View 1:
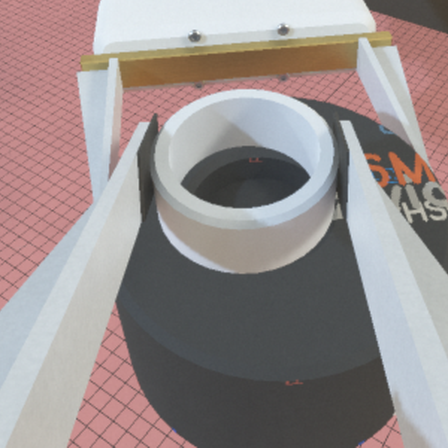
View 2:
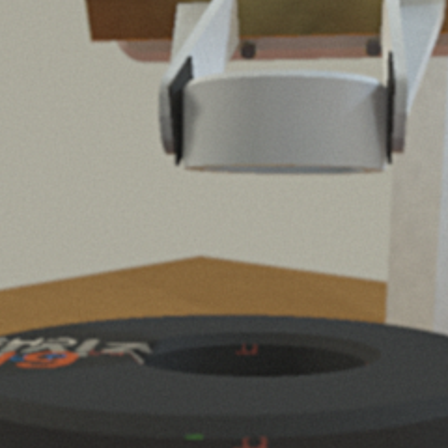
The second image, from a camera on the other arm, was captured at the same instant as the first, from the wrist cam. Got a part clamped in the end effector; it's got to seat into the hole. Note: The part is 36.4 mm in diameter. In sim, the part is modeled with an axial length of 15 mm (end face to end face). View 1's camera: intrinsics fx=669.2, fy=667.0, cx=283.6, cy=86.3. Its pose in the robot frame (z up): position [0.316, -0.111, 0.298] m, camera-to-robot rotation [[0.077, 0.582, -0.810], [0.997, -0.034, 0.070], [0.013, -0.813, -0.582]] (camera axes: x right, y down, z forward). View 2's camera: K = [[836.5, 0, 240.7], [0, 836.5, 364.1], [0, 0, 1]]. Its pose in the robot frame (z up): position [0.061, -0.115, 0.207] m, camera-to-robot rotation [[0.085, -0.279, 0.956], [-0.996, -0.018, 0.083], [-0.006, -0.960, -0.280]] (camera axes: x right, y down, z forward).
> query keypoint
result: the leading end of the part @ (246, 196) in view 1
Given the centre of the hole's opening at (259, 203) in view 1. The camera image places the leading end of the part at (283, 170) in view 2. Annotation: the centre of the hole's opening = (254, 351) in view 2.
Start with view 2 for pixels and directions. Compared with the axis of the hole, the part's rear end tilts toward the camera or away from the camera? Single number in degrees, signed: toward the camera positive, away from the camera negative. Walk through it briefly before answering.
If it were straight, the part would be seen about 92° from end-on
It's seen about 93° from end-on
Its rear end leans 93 - 92 = 1° away from the camera, so its leading end points toward the camera
Answer: -1
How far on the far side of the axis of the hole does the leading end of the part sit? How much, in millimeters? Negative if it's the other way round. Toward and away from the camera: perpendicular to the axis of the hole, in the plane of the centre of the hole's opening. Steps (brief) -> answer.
View 2: leading end at (283, 170), hole at (254, 351)
View 1: leading end at (246, 196), hole at (259, 203)
Let g be the gap along the axis, d the offset away from view 2's camera, and s the offset to the right in view 2
s ≈ 4.8 mm
In view 2 it looks 32.8 mm out along the axis: 0.98 g + 0.18 d = 32.8
In view 1 it looks 1.3 mm out along the axis: 0.63 g - 0.77 d - 0.07 s = 1.3
Solving: g = 29.4 mm, d = 22.0 mm
Answer: 22.0
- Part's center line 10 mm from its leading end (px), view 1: (245, 164)
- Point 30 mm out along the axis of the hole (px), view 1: (259, 120)
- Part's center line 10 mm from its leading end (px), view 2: (285, 112)
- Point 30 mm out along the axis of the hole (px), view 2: (255, 160)
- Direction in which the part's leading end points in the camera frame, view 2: [-0.01, 0.98, 0.18]
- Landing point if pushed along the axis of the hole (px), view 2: (282, 330)
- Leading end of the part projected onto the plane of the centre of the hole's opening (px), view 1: (248, 277)
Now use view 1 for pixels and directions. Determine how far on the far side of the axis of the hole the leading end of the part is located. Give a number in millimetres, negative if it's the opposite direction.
-22.3
